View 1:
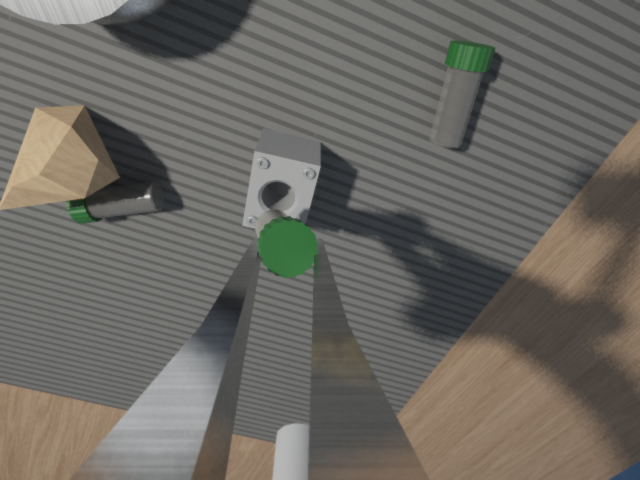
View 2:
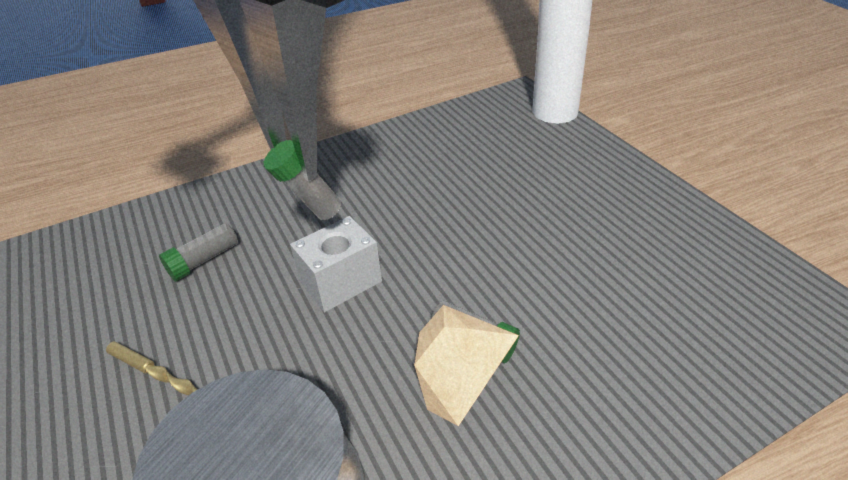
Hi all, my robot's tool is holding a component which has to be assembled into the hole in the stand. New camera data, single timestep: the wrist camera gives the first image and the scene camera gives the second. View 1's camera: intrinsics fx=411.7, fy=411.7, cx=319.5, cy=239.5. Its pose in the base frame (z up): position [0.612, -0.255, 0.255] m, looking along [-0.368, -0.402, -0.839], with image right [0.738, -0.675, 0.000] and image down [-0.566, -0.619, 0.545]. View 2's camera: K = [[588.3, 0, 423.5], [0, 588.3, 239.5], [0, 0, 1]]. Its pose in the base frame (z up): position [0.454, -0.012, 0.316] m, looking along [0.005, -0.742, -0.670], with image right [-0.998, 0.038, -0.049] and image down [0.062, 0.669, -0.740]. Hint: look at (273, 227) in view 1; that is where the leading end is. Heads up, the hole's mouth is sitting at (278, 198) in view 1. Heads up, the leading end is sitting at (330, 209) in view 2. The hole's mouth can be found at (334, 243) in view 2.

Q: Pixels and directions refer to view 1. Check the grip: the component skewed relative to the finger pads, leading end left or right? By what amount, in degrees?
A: 13 degrees left
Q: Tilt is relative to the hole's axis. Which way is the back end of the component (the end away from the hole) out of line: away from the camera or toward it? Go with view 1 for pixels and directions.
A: Toward it
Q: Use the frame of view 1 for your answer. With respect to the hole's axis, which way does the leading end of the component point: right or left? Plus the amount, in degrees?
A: 8 degrees left
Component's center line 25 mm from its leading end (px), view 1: (279, 235)
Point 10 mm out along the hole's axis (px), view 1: (276, 206)
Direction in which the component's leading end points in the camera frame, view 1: [-0.22, -0.19, 0.96]
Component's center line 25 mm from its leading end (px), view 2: (308, 185)
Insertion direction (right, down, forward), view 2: [0.05, 0.74, 0.67]
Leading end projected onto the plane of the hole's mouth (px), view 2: (336, 241)
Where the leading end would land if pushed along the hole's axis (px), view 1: (278, 201)
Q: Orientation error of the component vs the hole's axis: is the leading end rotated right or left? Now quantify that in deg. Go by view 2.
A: 25 degrees right
